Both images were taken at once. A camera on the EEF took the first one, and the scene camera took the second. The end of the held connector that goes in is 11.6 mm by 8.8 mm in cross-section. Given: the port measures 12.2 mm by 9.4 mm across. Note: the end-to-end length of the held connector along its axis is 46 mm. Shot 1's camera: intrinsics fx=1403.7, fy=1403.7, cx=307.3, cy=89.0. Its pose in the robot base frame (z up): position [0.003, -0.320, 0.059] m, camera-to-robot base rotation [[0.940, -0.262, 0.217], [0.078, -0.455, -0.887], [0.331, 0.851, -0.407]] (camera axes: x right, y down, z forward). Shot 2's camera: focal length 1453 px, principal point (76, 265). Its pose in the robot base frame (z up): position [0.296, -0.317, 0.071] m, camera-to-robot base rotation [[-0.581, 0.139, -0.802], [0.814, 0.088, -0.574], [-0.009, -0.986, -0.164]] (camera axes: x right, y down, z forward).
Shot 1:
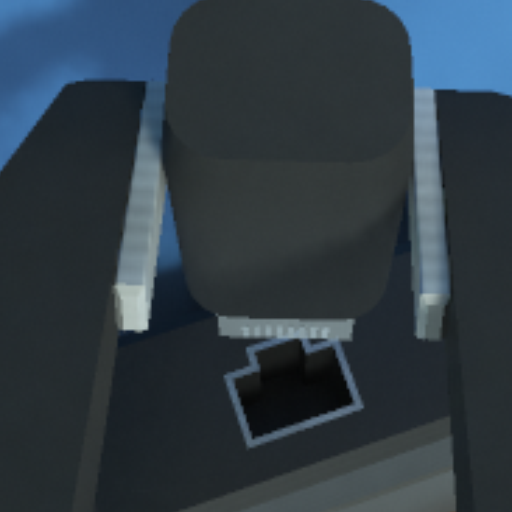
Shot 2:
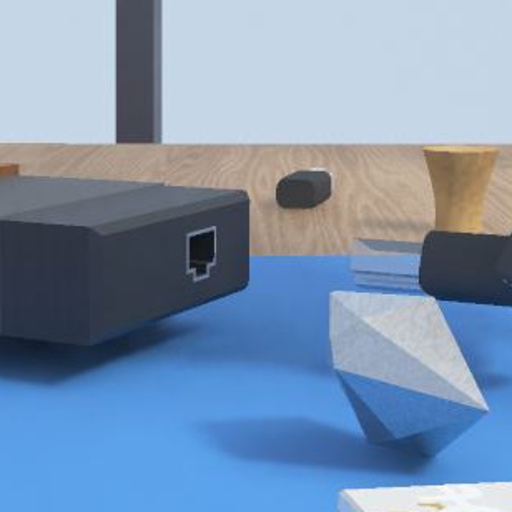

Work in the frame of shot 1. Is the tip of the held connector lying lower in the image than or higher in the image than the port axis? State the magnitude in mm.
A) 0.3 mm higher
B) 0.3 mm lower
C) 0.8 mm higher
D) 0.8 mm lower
D

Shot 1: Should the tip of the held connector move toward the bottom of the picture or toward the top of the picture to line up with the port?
Up

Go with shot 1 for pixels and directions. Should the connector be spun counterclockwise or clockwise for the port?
Counterclockwise

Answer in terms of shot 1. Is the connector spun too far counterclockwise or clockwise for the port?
Clockwise
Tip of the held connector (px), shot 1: (286, 303)
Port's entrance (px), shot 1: (293, 391)
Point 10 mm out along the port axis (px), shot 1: (294, 368)
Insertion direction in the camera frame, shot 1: [-0.02, 0.44, 0.90]
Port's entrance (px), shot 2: (201, 249)
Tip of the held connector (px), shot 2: (360, 259)
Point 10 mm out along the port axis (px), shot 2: (243, 253)
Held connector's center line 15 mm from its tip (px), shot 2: (431, 265)
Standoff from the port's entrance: 35.8 mm
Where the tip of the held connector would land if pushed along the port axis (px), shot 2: (203, 247)
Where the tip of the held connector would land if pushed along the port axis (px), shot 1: (285, 398)

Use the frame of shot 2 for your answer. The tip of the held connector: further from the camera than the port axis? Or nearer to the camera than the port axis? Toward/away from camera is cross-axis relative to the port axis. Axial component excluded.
Further

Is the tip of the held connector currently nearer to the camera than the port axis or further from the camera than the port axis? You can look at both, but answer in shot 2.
Further
